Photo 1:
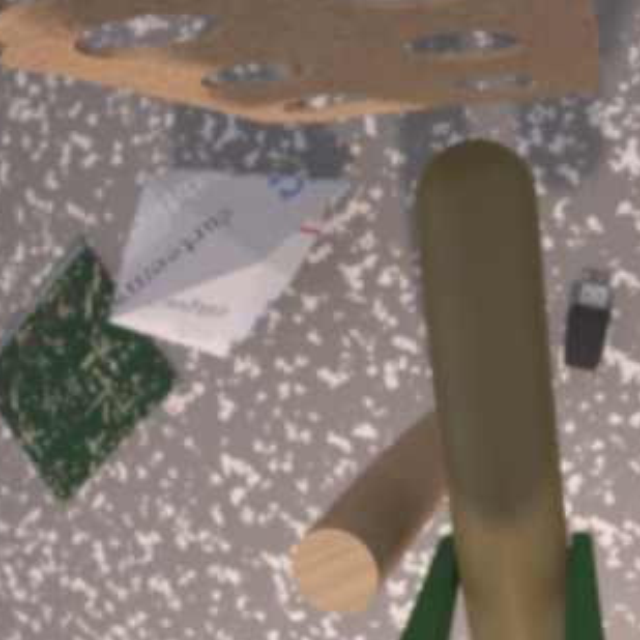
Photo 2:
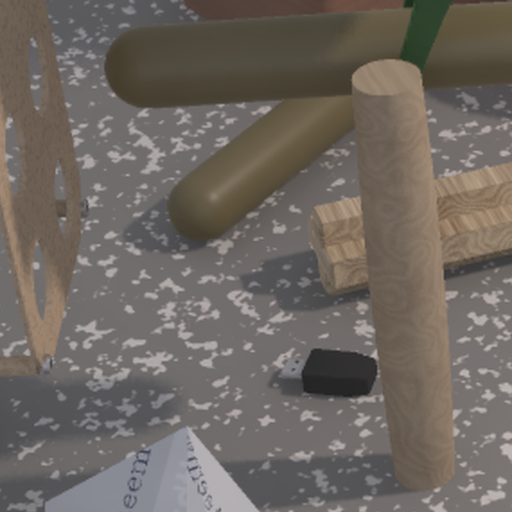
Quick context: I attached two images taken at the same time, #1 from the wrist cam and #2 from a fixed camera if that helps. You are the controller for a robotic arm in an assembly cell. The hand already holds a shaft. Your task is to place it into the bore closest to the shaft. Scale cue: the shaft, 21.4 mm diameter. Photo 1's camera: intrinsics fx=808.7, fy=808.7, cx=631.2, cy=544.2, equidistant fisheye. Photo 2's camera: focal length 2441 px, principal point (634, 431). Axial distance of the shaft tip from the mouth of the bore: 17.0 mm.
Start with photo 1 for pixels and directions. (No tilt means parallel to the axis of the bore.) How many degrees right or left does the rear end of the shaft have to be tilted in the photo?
3° left.
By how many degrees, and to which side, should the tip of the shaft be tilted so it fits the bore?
3° to the right
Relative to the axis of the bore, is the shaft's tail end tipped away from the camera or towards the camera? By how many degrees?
Towards, 1°
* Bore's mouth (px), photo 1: (463, 47)
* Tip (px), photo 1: (470, 140)
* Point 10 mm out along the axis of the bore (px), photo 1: (463, 102)
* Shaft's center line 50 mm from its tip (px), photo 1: (497, 421)
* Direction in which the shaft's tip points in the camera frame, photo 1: [-0.07, -0.93, -0.36]
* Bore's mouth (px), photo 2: (38, 74)
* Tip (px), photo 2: (105, 70)
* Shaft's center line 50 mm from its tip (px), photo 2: (300, 57)
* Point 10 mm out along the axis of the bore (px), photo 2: (77, 72)
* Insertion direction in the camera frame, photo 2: [-1.00, 0.04, -0.02]
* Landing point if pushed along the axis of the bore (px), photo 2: (39, 72)
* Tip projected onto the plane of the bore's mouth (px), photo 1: (469, 47)
